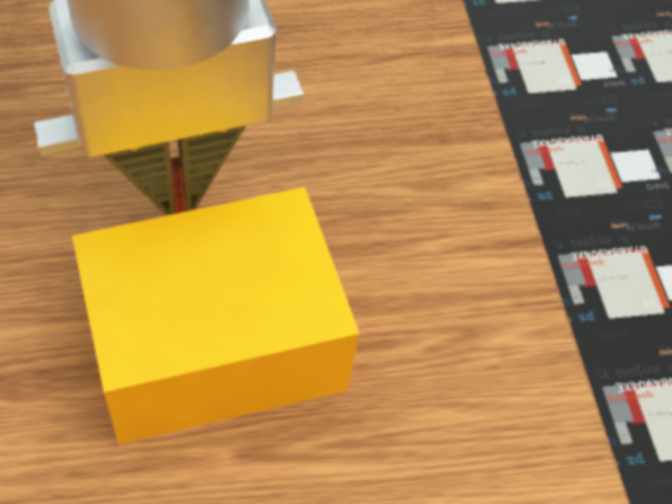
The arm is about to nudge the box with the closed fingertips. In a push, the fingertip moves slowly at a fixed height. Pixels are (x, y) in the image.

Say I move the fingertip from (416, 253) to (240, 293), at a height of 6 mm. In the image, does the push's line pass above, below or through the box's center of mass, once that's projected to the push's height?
Above it

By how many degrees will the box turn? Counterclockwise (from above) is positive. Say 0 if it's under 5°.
19
